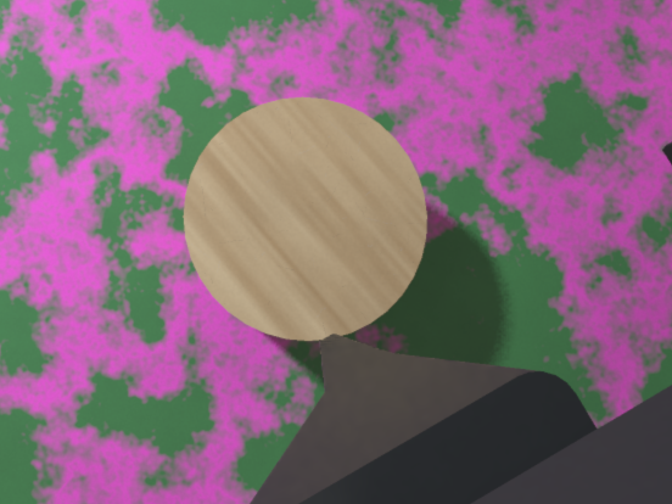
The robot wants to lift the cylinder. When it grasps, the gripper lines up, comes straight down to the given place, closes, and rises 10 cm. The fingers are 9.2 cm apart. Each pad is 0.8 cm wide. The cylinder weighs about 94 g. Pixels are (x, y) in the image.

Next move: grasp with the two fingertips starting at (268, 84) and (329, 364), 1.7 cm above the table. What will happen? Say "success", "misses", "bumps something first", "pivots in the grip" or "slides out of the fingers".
success
